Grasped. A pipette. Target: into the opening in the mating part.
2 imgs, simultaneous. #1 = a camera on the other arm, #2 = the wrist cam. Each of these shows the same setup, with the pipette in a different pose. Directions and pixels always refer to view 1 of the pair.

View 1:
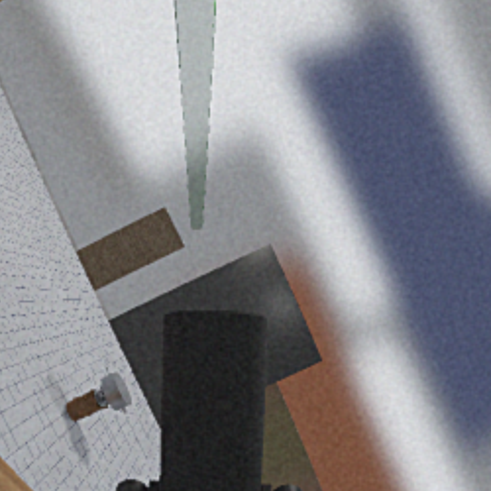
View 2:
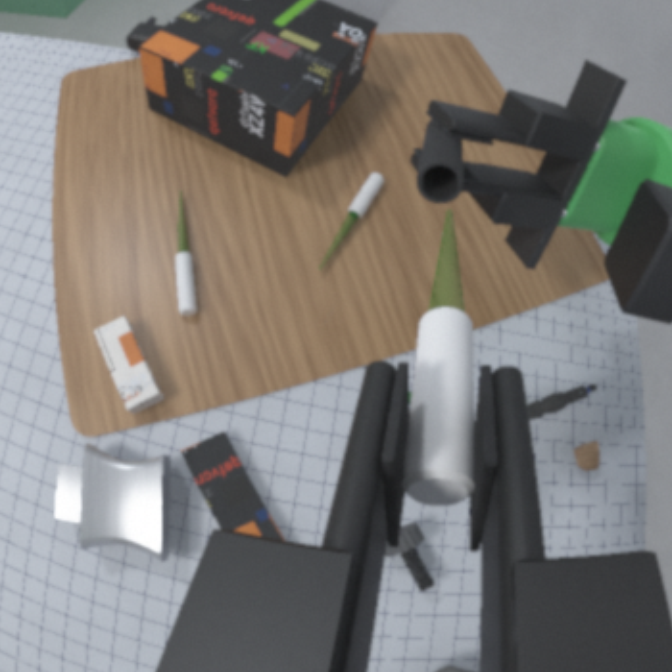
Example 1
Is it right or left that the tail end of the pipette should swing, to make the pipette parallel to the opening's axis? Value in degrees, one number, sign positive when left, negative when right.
-1
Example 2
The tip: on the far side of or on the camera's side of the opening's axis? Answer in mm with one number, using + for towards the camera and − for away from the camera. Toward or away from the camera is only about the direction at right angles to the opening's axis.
4.2
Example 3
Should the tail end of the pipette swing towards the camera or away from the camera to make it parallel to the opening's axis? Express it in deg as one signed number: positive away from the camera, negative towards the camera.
0
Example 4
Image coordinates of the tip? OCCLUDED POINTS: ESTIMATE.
(196, 228)
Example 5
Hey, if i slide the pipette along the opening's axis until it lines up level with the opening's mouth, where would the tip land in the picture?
(194, 311)

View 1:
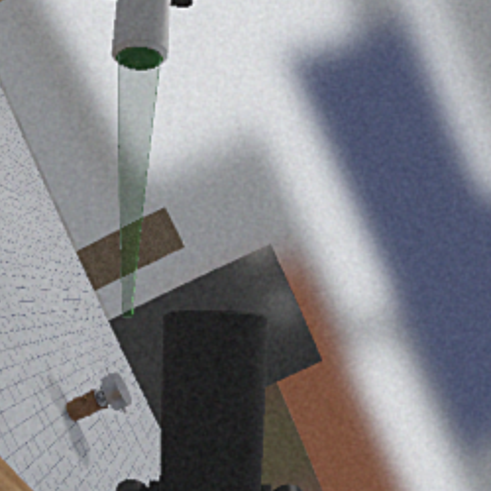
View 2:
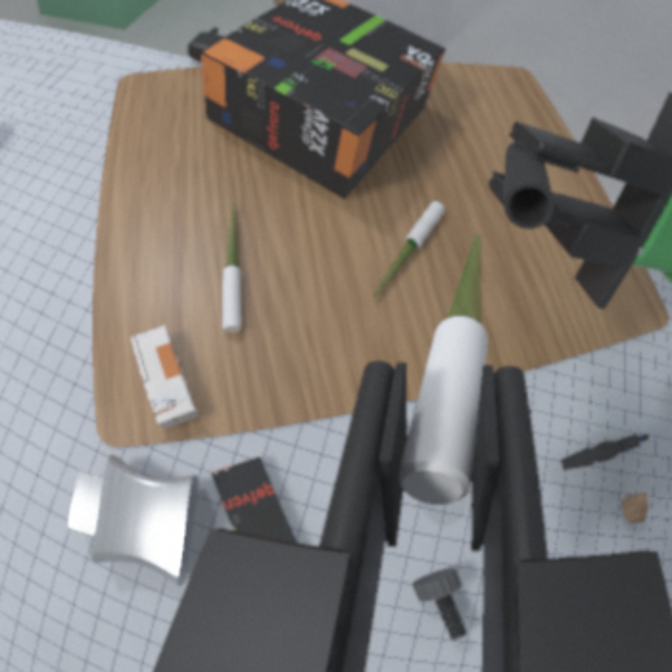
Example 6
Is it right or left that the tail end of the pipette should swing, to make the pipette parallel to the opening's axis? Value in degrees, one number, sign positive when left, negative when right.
0
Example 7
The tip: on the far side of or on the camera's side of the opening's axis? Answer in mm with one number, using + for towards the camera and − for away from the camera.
-11.5
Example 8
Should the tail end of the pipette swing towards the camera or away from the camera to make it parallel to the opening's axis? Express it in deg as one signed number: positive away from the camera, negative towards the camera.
0
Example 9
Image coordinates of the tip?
(127, 317)
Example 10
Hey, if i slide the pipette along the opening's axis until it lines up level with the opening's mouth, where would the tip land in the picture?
(127, 318)

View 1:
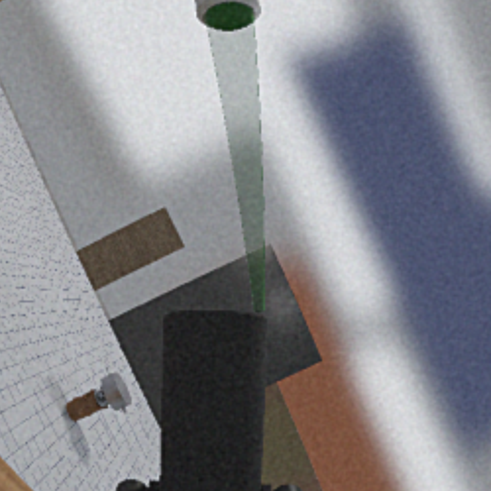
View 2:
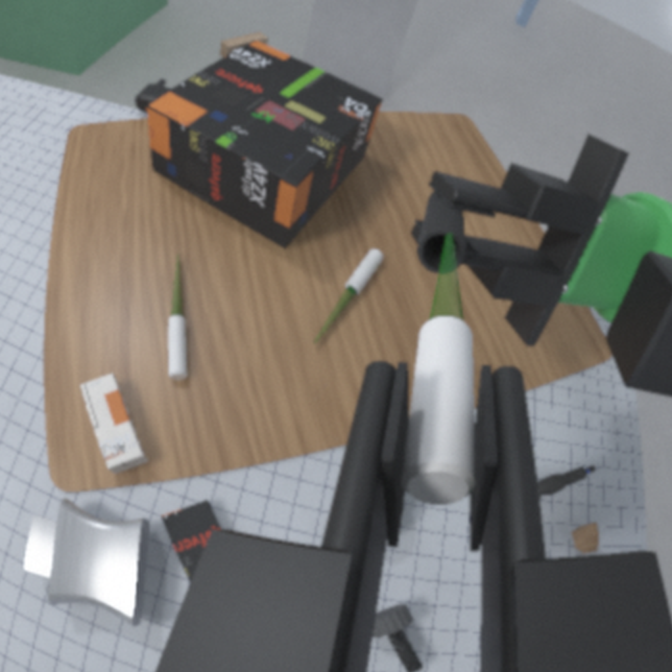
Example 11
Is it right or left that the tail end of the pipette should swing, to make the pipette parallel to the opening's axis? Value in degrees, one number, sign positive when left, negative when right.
-5
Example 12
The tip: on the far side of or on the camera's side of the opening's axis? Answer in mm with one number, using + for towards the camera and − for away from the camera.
0.1
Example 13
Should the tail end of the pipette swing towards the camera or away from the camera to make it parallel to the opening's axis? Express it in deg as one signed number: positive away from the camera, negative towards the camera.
2
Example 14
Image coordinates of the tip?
(259, 311)
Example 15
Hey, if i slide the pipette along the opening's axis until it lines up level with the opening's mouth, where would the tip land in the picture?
(259, 315)

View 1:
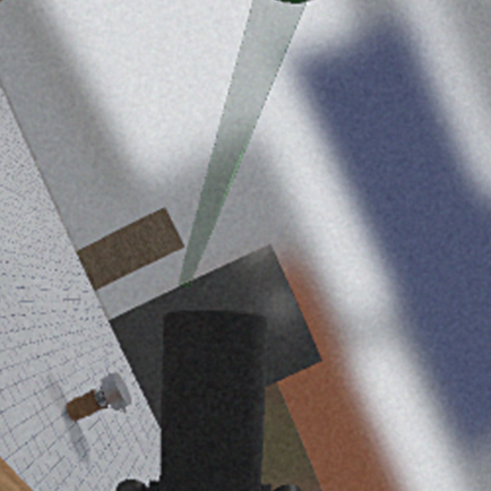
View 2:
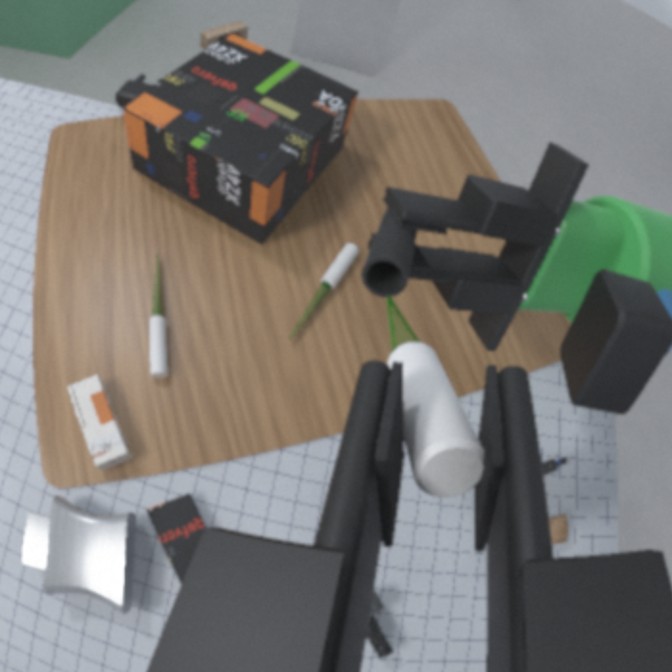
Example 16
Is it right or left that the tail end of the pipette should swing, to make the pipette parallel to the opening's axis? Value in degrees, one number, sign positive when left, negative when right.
17
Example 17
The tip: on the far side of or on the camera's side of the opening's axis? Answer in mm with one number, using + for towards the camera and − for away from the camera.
3.2
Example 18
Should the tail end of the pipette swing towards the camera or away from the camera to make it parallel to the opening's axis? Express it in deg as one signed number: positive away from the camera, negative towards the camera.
9
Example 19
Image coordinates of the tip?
(183, 286)
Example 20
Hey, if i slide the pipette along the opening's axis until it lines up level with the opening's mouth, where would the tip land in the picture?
(182, 311)

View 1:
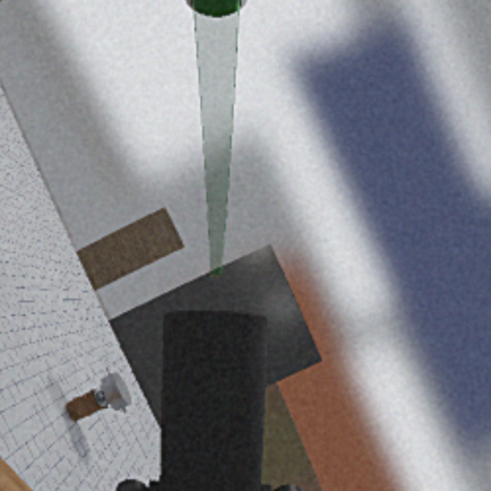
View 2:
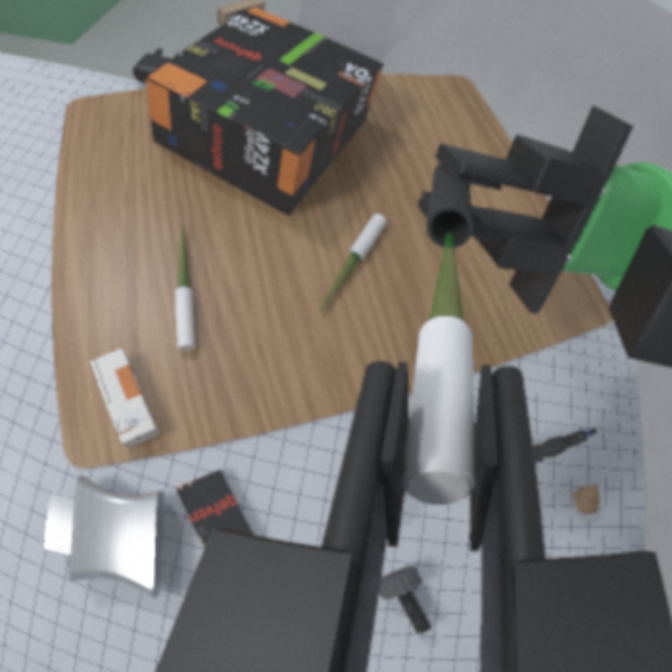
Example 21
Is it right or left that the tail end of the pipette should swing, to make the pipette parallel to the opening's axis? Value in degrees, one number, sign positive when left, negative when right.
0
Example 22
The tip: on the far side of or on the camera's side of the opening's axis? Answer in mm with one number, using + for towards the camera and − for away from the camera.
0.0
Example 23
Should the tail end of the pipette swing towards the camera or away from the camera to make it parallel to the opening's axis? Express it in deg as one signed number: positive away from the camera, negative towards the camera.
0
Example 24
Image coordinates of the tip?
(216, 275)
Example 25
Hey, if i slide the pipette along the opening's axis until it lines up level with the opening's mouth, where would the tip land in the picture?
(215, 314)

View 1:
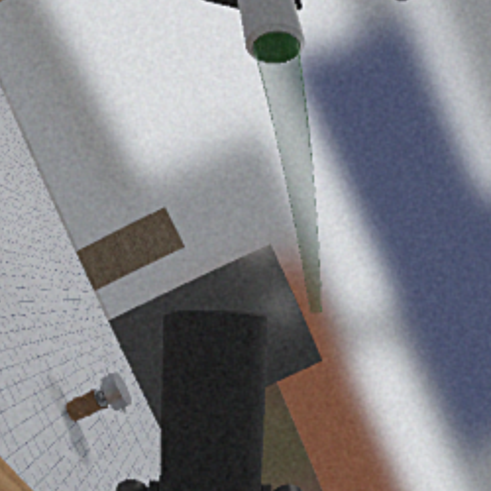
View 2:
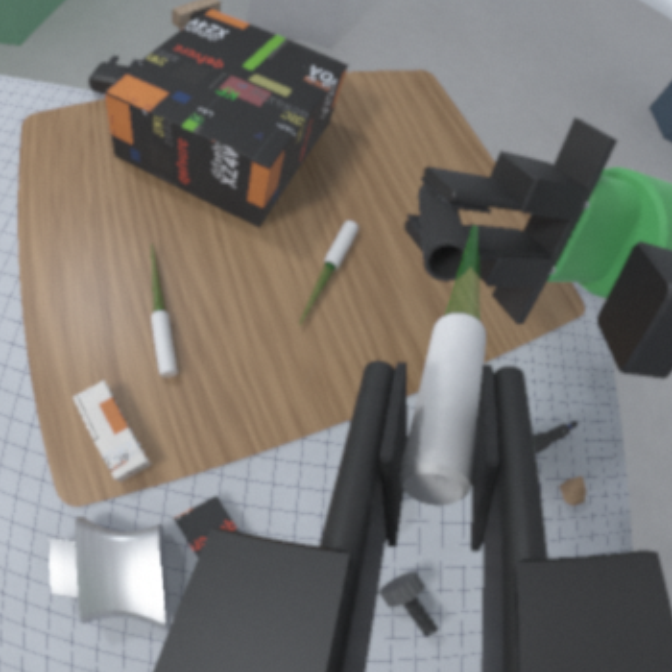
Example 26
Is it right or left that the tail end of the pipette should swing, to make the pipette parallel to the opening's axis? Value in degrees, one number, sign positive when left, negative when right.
-5
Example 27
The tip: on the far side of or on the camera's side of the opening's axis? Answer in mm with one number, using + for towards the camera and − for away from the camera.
2.1
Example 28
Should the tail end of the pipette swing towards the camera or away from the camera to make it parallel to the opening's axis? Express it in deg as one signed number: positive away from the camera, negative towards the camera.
-10
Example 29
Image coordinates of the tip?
(315, 312)
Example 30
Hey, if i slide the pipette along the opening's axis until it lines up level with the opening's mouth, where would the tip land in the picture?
(315, 315)
